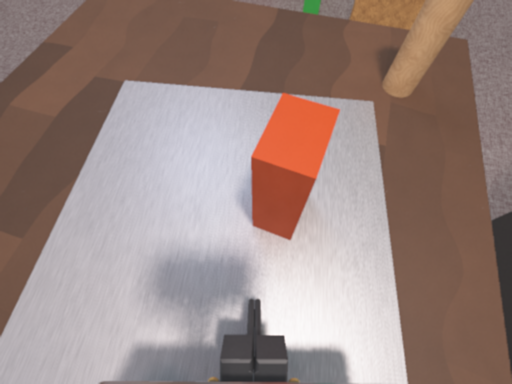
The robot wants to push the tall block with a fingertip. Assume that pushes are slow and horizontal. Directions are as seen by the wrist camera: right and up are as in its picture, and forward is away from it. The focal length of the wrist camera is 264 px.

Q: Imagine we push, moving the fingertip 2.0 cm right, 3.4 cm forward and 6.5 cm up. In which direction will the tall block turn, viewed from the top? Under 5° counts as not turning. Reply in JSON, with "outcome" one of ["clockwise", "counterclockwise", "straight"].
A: {"outcome": "straight"}
